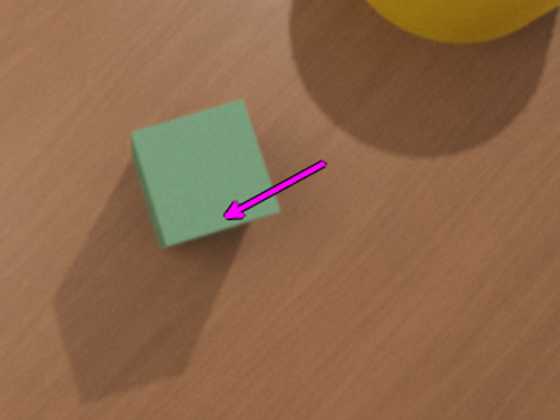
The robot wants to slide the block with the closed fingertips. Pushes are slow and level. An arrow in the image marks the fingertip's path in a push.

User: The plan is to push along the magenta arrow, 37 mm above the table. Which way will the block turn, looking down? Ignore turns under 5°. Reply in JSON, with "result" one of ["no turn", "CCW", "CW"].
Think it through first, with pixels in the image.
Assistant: The push goes from [323, 163] to [227, 215].
In the image, it goes mostly left.
The center of mass is at [197, 181]. Projected to the push's height, it's at [200, 178].
The push's line passes below the center of mass.
Pushing left, below the center of mass, turns it clockwise.
Answer: {"result": "CW"}
